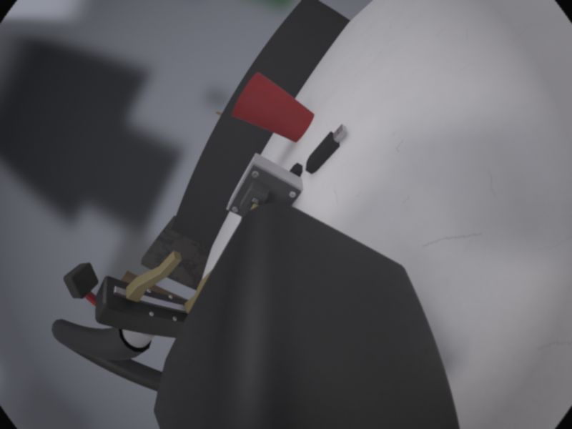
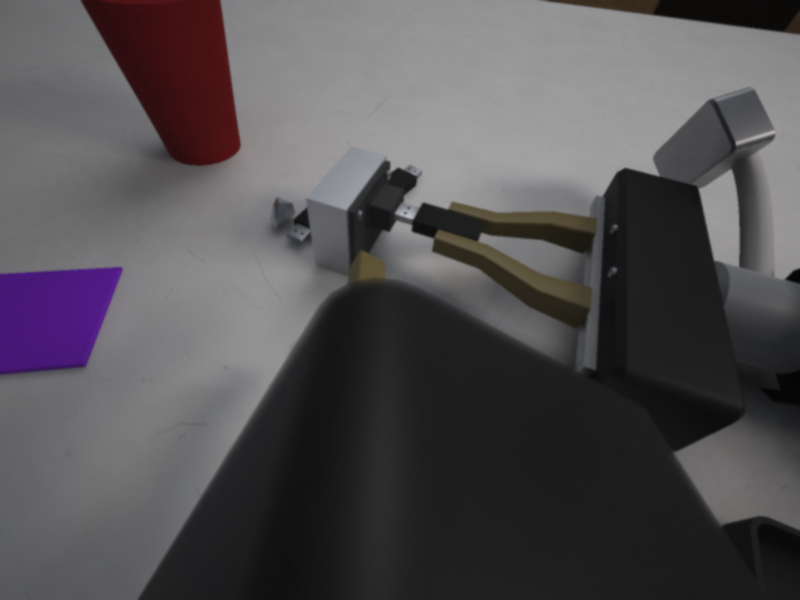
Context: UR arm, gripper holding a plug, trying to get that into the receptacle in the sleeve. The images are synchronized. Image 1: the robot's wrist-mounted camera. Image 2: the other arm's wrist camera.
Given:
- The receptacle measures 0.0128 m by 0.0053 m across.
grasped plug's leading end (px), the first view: x=252, y=203
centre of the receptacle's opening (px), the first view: x=252, y=203
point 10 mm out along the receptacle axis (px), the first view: x=251, y=210
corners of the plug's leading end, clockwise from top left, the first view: x=253, y=196, x=258, y=199, x=252, y=209, x=247, y=207
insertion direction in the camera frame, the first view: [0.00, -0.57, 0.82]
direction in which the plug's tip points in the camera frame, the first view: [0.00, -0.58, 0.82]
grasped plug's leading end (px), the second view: x=397, y=210
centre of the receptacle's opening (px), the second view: x=397, y=210
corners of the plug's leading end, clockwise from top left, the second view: x=401, y=202, x=400, y=208, x=393, y=220, x=394, y=213
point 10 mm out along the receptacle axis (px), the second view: x=413, y=215
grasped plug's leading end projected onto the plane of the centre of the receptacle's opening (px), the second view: x=397, y=210
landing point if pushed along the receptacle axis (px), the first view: x=253, y=203
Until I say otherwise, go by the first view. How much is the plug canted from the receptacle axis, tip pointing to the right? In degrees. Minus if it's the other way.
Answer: 0
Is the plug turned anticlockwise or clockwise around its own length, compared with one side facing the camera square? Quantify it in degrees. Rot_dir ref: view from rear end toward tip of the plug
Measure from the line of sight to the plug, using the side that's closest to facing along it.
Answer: 16 degrees clockwise
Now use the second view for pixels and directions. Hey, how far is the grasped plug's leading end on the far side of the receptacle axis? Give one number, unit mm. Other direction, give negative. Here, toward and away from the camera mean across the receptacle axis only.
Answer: 0
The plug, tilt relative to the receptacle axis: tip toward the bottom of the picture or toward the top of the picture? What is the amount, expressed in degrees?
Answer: 0 degrees
